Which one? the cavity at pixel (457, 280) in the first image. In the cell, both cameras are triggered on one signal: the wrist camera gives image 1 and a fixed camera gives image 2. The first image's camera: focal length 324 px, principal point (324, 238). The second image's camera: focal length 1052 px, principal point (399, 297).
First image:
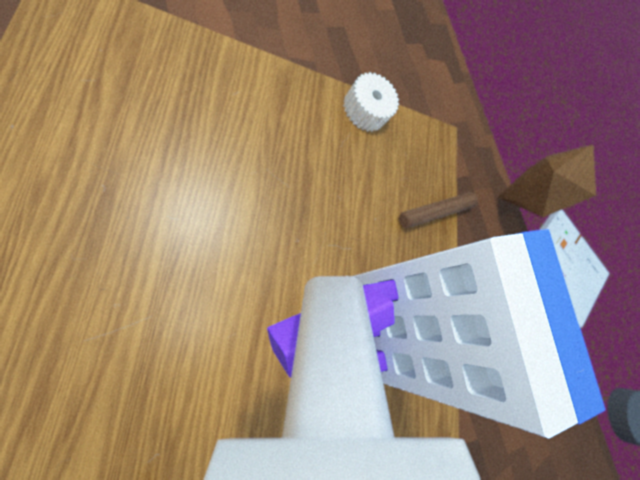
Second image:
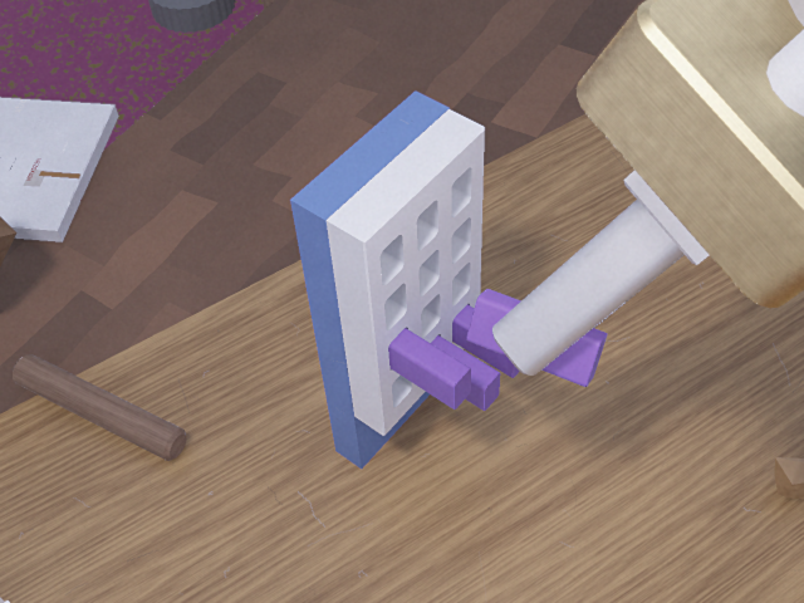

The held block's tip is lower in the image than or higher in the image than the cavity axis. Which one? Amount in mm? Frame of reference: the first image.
Lower, 2 mm
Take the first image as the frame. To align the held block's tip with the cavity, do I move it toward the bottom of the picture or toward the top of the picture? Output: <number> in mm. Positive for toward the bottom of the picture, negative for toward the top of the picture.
-2
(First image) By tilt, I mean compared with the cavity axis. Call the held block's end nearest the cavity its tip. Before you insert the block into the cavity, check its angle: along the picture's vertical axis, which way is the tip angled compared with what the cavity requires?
Up
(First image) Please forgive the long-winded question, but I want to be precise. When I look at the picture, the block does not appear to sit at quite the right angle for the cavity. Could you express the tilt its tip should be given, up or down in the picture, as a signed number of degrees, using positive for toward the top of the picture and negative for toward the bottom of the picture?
-11.6°
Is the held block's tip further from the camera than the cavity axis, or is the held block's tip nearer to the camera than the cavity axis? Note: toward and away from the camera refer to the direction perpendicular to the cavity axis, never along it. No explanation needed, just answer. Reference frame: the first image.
Further
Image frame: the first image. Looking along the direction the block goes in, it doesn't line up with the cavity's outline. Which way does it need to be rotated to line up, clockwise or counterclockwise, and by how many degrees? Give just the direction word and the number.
counterclockwise 30.7
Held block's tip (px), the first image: (379, 303)
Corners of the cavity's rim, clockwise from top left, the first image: (438, 269), (470, 262), (479, 293), (445, 296)
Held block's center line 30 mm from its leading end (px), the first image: (298, 342)
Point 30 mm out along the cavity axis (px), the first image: (385, 294)
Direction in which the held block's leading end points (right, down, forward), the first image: [0.86, -0.30, 0.41]
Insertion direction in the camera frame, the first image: [0.91, -0.10, 0.40]
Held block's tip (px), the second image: (476, 314)
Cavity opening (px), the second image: (392, 260)
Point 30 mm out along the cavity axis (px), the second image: (475, 308)
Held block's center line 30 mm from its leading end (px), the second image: (574, 351)
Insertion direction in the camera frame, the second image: [-0.78, -0.47, 0.41]
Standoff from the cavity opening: 29 mm
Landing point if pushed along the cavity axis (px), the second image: (398, 268)
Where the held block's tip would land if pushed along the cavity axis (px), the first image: (446, 289)
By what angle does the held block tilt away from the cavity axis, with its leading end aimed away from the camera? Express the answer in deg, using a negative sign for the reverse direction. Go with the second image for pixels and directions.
-7.0
